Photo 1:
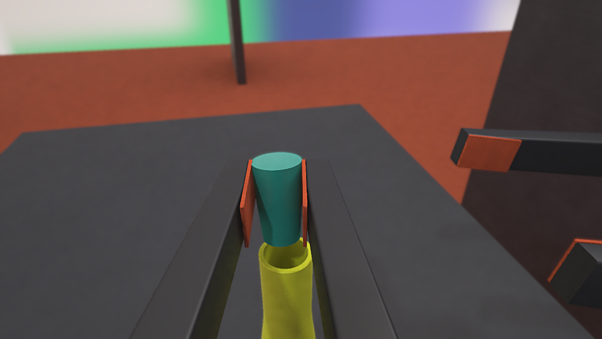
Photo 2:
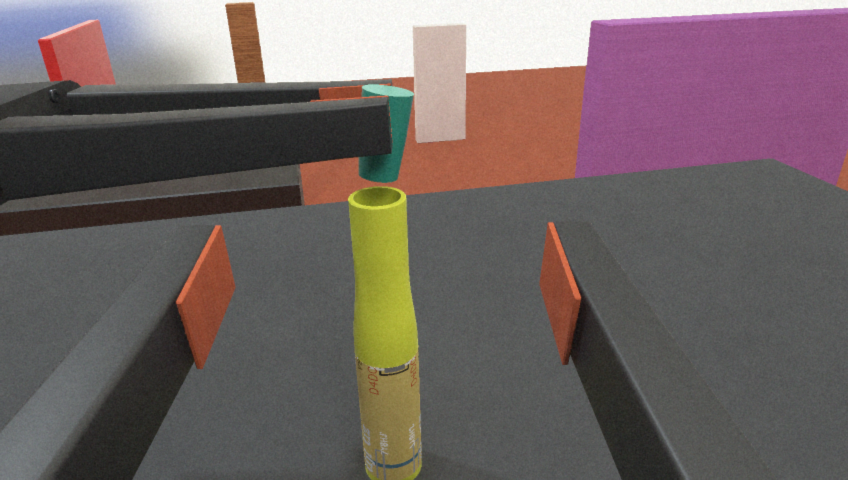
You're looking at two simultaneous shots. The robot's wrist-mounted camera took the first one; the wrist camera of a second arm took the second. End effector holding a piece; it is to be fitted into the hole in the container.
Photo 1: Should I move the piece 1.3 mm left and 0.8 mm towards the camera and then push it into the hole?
Not yet. That move goes the wrong way. Swing the piece's back end 9.5° towards the camera, pivoting on its tip. Move the piece 1.3 mm right and 0.8 mm towards the camera. Then slide it straight in.
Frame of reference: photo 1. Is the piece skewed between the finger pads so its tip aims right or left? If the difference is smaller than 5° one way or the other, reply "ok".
ok
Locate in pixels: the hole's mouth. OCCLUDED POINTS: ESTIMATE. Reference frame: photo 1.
(285, 251)
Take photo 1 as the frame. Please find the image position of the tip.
(281, 236)
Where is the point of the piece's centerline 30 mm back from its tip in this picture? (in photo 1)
(276, 162)
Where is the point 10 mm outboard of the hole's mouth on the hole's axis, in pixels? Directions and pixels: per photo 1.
(285, 232)
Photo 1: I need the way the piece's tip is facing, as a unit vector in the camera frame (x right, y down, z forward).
[0.04, 0.93, 0.38]
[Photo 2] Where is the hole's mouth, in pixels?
(377, 196)
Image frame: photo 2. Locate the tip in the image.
(378, 175)
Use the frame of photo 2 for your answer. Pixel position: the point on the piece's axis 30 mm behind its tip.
(387, 92)
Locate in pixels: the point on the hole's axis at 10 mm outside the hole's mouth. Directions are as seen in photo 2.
(375, 170)
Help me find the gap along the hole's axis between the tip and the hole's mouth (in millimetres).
7.6 mm
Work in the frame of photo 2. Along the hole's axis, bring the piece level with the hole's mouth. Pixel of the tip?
(379, 195)
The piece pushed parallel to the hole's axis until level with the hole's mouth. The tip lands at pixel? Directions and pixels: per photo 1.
(282, 250)
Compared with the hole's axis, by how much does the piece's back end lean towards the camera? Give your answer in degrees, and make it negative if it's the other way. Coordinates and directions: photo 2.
-1.4
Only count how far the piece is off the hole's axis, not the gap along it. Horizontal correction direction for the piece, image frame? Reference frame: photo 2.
left
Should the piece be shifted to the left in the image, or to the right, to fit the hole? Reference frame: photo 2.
It should be shifted to the left.
